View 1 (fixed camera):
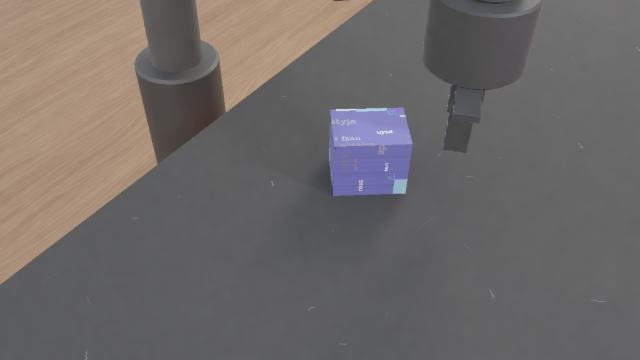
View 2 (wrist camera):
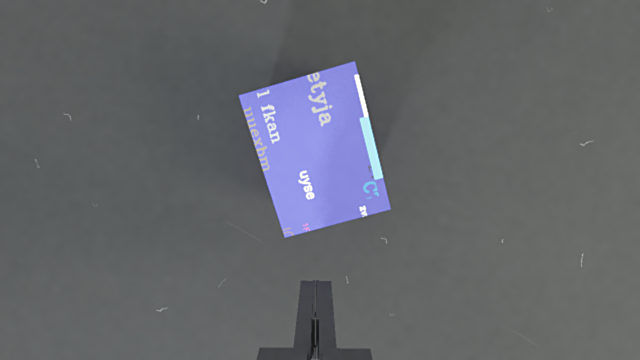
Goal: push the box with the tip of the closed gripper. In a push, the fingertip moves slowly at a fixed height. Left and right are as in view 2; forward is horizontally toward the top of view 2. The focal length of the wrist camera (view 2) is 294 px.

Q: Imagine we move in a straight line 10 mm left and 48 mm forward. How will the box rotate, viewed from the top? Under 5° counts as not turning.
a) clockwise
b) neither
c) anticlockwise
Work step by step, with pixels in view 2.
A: The push goes from (315, 296) to (293, 205).
In view 2, it goes mostly up.
The center of mass is at (317, 148).
The push's line passes left of the center of mass.
Pushing up, left of the center of mass, turns it clockwise.
Answer: a

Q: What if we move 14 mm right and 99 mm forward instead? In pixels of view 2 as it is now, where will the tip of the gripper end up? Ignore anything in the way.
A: (346, 91)

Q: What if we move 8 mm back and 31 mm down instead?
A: (316, 278)

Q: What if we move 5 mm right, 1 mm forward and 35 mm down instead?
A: (323, 261)

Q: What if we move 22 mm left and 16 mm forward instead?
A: (271, 267)

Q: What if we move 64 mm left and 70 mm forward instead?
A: (173, 158)

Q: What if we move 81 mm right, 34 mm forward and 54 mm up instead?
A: (583, 301)

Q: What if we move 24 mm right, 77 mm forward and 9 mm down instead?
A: (364, 141)
